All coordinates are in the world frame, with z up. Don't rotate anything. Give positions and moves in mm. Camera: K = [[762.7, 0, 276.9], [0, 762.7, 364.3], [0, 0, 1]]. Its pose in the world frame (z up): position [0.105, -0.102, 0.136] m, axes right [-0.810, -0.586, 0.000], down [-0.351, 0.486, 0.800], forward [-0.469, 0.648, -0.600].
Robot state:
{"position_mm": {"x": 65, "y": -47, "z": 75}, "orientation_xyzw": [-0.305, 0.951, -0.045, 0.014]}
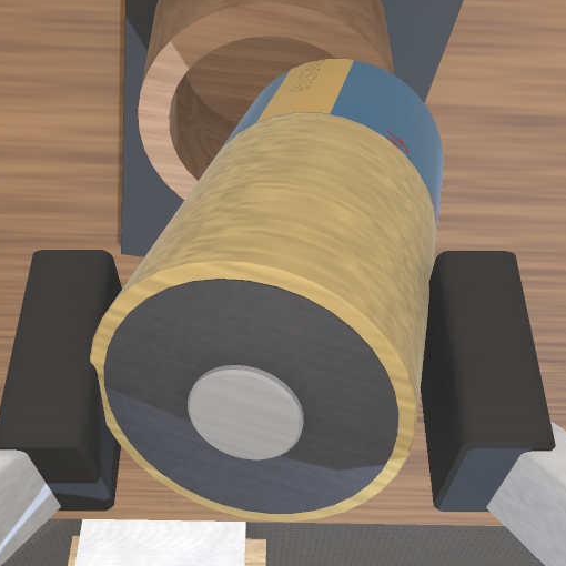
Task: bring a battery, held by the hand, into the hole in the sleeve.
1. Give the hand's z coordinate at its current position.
75 mm
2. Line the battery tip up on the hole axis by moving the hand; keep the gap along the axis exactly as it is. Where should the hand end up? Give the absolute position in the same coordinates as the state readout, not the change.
{"x": 74, "y": -41, "z": 75}
